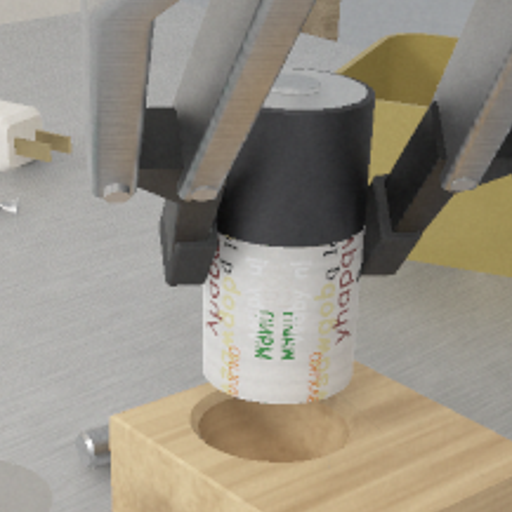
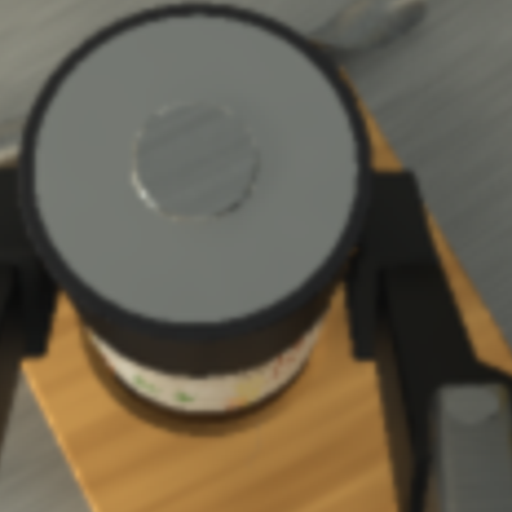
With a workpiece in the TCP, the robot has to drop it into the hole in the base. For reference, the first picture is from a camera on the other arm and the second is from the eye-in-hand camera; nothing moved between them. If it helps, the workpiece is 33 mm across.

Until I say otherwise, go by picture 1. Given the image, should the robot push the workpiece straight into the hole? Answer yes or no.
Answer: Yes. It's lined up and straight, so push it straight in.
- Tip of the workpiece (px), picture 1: (277, 370)
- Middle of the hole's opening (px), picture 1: (274, 420)
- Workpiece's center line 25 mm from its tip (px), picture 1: (282, 263)
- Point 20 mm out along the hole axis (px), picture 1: (278, 339)
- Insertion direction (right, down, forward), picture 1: [-0.04, 0.83, 0.56]
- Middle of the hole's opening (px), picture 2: (206, 309)
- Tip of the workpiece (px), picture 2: (206, 293)
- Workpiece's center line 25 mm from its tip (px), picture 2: (202, 253)
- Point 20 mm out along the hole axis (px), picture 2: (203, 282)
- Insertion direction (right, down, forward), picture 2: [0.04, 0.45, 0.89]
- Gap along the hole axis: 0.0123 m
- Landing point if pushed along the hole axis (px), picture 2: (207, 309)
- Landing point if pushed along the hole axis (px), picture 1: (275, 420)

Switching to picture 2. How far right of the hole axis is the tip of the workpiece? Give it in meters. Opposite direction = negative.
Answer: +0.0002

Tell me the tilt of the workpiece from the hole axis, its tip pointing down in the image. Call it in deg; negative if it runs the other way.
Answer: 0
